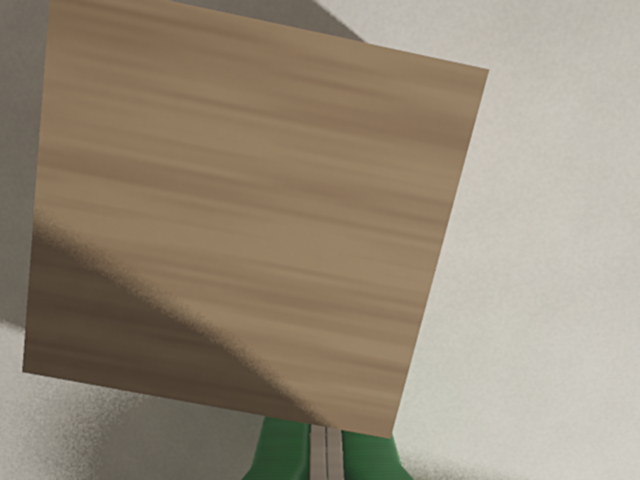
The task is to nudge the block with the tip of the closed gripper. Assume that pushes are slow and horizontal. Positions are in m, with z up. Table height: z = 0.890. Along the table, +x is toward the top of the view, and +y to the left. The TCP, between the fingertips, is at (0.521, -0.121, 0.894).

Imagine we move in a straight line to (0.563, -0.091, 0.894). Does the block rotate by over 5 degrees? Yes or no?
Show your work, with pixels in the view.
The push goes from (325, 408) to (148, 182).
In the view, it goes mostly up.
The center of mass is at (263, 188). Projected to the push's height, it's at (274, 168).
The push's line passes left of the center of mass.
Pushing up, left of the center of mass, turns it clockwise.
Answer: Yes
